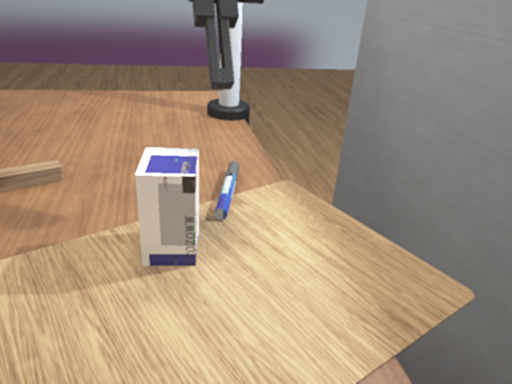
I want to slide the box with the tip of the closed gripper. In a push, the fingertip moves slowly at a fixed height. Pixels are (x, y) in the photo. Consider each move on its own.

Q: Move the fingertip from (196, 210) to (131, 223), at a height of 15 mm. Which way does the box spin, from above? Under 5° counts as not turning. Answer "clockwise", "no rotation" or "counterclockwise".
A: counterclockwise

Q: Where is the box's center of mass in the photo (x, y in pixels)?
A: (170, 206)

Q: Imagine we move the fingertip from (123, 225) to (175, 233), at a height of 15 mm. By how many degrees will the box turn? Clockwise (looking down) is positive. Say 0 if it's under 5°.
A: 16
